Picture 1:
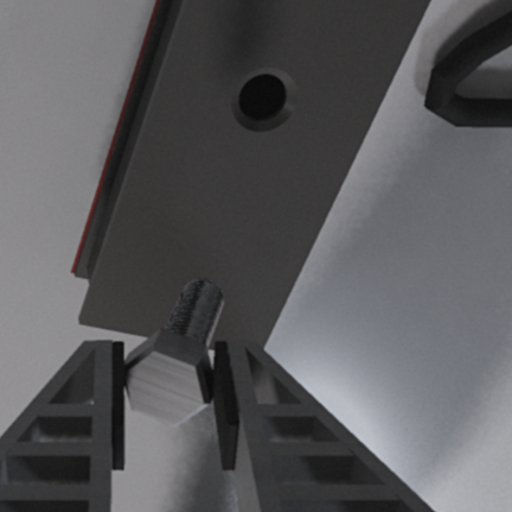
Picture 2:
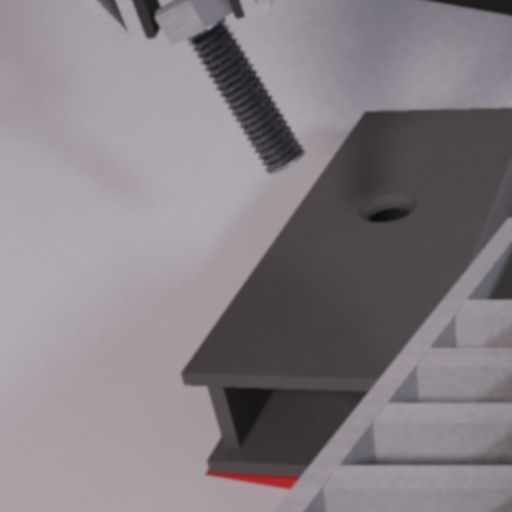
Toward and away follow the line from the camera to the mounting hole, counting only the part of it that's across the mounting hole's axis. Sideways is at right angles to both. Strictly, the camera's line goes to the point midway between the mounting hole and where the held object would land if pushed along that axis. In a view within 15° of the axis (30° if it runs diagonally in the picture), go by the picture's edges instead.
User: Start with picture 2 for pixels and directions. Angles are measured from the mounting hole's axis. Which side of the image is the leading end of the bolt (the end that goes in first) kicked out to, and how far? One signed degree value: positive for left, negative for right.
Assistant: -18.9°
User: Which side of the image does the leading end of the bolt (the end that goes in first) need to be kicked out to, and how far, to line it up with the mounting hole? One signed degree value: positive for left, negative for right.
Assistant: 18.9°
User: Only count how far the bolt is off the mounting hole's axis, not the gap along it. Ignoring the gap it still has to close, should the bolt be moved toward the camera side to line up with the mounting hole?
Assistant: No
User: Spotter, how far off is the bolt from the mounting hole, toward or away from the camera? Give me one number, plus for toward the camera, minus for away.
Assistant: +25.0 mm
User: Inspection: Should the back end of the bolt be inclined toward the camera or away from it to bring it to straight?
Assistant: The back end should be inclined 11.6° toward the camera.
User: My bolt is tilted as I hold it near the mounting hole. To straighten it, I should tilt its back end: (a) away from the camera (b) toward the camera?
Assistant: b
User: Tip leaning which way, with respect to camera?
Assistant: Toward the camera.
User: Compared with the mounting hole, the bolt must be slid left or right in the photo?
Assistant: Right
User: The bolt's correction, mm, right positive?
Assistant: 17.2 mm
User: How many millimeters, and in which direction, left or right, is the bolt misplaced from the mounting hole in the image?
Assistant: 17.2 mm, left
